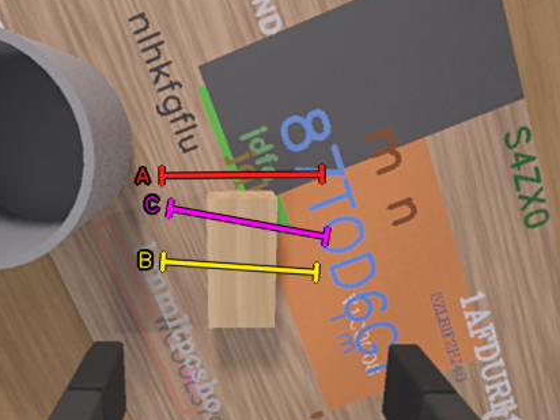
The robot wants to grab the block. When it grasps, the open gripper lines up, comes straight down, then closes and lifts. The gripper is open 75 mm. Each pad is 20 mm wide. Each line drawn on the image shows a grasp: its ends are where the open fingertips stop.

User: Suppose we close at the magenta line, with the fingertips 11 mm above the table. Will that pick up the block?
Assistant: Yes.
